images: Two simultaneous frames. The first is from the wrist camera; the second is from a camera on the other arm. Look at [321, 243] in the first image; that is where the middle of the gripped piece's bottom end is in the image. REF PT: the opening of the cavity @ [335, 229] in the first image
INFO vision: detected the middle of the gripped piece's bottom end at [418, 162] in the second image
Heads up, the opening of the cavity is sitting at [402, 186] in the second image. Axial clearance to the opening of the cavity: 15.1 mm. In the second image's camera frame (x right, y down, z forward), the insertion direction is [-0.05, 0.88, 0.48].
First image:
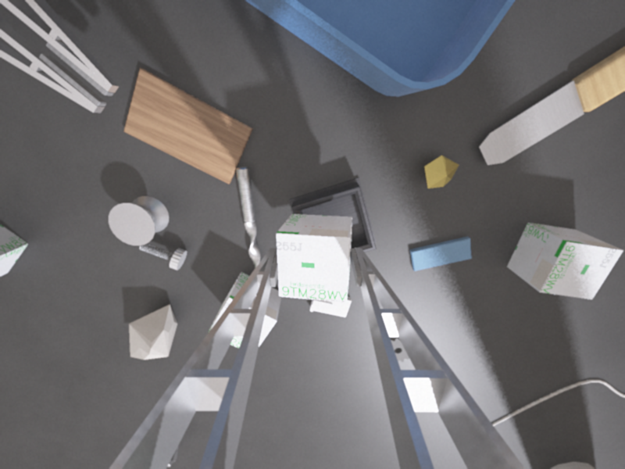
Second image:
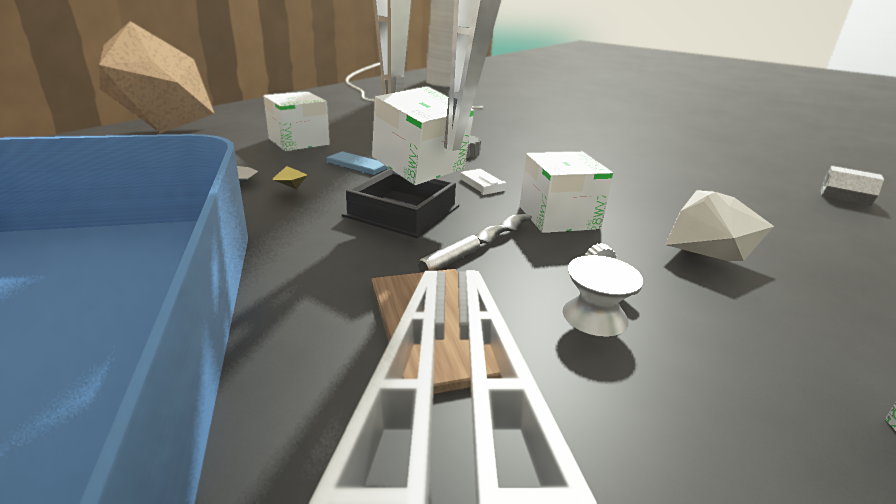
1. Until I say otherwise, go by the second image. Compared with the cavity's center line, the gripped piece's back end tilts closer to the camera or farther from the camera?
Closer

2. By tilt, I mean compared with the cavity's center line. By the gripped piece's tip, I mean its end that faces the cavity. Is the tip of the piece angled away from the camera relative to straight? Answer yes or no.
yes

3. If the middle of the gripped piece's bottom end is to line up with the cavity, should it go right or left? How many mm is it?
Left, 8.2 mm

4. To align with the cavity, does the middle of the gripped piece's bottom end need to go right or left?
Left

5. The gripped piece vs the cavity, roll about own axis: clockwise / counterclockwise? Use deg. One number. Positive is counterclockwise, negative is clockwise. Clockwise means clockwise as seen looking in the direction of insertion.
-18

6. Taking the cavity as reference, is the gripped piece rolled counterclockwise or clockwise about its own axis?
Clockwise

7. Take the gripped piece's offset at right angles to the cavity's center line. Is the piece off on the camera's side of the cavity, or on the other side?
the camera's side

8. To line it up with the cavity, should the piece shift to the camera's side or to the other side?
the other side

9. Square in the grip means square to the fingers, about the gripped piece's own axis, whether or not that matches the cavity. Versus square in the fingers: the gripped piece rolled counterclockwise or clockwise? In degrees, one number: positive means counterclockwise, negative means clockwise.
0
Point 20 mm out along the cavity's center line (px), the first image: [337, 242]
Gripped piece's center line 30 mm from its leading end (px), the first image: [313, 266]
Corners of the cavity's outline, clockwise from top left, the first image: [299, 211], [355, 194], [369, 245], [316, 260]
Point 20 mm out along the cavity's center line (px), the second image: [402, 150]
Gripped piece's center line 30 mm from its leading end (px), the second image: [424, 107]
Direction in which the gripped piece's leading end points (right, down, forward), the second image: [-0.13, 0.80, 0.58]
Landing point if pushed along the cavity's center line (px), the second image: [417, 189]
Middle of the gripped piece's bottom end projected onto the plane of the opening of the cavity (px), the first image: [320, 233]
